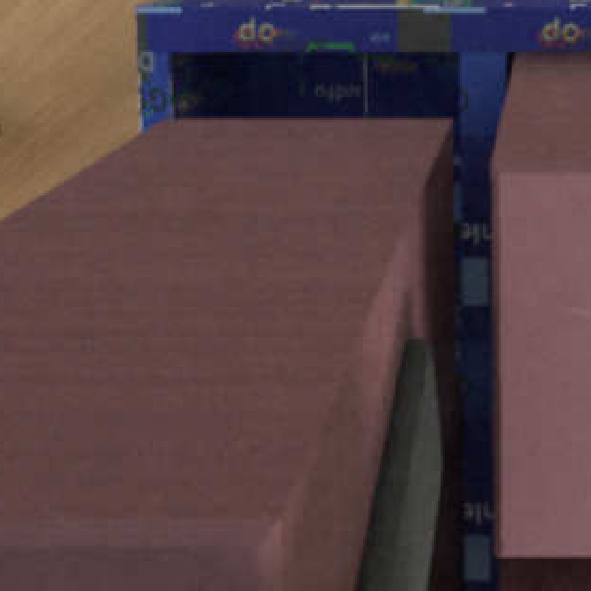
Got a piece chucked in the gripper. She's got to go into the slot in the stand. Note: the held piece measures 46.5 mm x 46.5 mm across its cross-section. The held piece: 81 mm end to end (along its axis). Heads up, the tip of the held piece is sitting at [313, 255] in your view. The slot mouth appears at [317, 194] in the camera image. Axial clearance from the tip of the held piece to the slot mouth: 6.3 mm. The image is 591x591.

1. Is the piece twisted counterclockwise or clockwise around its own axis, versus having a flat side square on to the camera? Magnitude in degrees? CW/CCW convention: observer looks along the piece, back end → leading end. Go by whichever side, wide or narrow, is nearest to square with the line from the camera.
counterclockwise, 33°
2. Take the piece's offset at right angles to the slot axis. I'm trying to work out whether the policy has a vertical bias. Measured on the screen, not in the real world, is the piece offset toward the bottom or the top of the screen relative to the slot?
Bottom
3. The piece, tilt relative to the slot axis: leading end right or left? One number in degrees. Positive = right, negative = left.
0
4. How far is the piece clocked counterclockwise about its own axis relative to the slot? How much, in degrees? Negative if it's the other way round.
0
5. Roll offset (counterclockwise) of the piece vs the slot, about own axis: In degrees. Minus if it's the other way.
0
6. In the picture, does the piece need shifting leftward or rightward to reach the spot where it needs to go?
It needs shifting leftward.
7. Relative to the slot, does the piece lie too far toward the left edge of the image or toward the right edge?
It lies too far toward the right edge.
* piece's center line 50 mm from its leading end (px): [160, 494]
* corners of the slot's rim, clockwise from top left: [168, 52], [460, 52], [462, 331], [179, 331]
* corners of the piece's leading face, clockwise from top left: [173, 123], [447, 123], [450, 383], [184, 383]
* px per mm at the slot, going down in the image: 5.6
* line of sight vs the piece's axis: 31°
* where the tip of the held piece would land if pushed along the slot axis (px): [325, 237]
